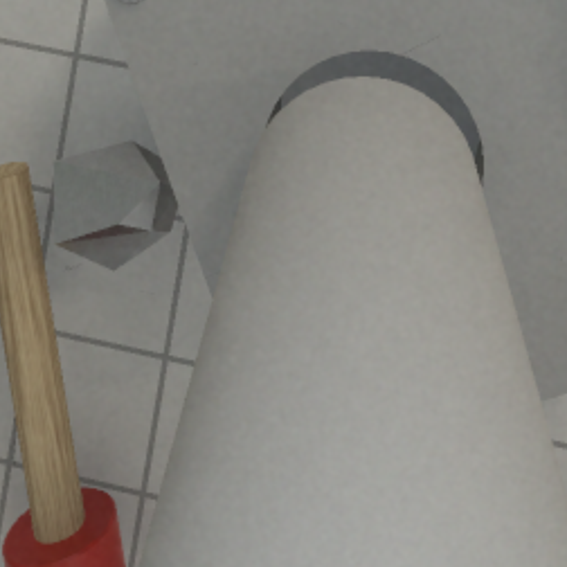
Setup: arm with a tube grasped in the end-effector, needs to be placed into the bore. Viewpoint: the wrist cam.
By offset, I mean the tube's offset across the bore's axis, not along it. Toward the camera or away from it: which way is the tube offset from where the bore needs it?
Away
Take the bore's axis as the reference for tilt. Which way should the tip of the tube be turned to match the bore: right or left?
Right
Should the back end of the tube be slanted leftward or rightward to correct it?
It should be slanted leftward.
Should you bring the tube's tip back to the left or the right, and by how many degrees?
The right, 5°
